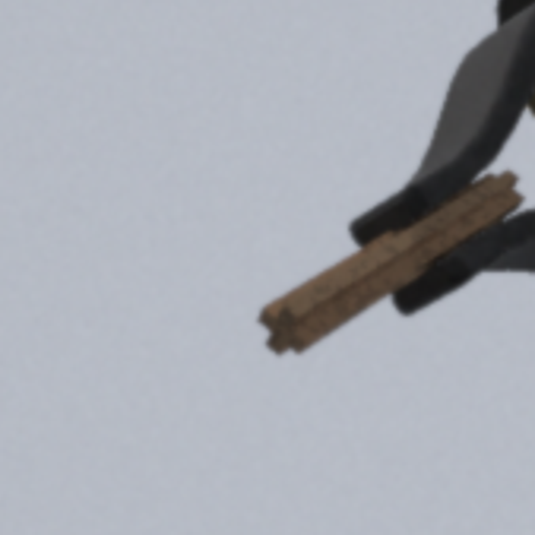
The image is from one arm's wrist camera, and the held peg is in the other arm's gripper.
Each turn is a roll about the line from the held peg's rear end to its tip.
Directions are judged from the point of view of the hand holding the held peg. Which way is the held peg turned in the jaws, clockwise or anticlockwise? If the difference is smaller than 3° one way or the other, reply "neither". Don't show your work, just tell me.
Clockwise
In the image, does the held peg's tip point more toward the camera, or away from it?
Toward
